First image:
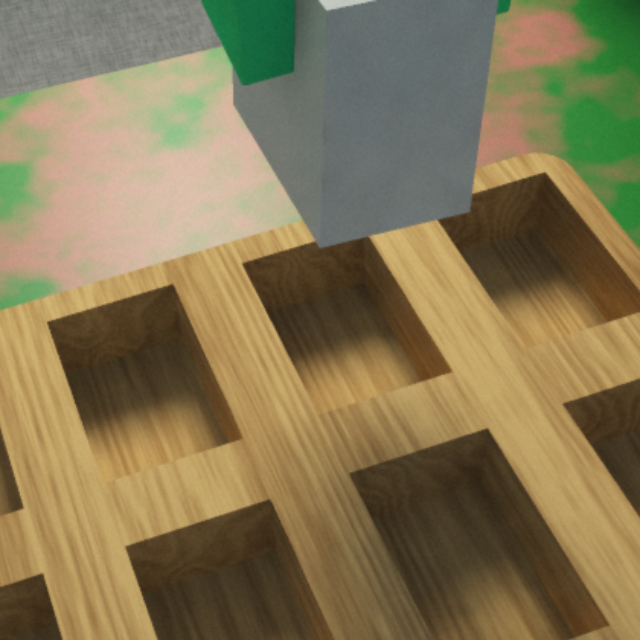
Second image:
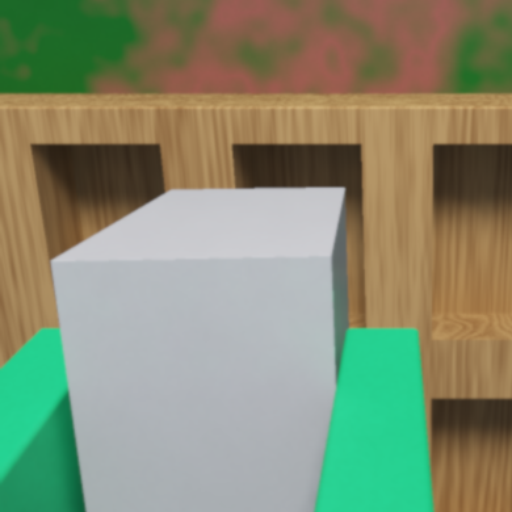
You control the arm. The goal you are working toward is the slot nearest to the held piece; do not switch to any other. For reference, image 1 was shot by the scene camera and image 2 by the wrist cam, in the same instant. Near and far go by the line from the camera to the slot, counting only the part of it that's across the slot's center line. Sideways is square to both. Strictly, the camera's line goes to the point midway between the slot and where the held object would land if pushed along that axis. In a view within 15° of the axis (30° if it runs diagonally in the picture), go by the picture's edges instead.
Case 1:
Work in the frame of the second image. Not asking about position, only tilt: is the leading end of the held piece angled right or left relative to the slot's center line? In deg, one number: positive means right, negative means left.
-3
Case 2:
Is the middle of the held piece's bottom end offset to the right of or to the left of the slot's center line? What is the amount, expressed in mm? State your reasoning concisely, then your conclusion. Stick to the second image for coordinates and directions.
Leading end at (267, 321), slot at (301, 245)
Gap along the axis ≈ 43.7 mm
Pushed straight in, it lands at (306, 251)
Its miss has a component of 6.9 px right
Scale that way ≈ 4.28 px/mm
Offset = 6.9 / 4.28 = 1.6 mm
Final answer: Right, 1.6 mm
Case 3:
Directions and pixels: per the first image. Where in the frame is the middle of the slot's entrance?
(342, 315)
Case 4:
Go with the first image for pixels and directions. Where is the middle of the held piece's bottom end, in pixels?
(345, 155)
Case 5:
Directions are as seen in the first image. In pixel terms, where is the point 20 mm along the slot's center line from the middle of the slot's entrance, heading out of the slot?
(340, 245)
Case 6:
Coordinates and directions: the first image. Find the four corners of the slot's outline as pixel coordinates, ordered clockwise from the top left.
(241, 263), (363, 226), (452, 371), (318, 414)
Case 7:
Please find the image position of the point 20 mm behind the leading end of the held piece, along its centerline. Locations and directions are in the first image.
(349, 61)
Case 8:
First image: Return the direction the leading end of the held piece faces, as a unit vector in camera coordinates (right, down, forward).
[0.04, 0.67, 0.74]
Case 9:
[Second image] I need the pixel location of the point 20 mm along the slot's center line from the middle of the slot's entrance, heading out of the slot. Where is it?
(285, 272)
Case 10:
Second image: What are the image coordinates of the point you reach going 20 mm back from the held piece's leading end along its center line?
(248, 368)
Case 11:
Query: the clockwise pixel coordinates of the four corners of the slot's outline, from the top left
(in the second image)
(231, 143), (361, 143), (366, 339), (246, 339)
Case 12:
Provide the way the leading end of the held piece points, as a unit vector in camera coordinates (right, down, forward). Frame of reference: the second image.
[-0.07, -0.25, 0.96]
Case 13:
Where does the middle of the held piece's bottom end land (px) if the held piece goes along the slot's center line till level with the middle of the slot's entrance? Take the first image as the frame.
(349, 317)
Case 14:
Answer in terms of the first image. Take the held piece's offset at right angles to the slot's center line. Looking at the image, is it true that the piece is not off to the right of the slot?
No
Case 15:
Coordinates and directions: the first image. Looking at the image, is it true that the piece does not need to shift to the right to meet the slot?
Yes
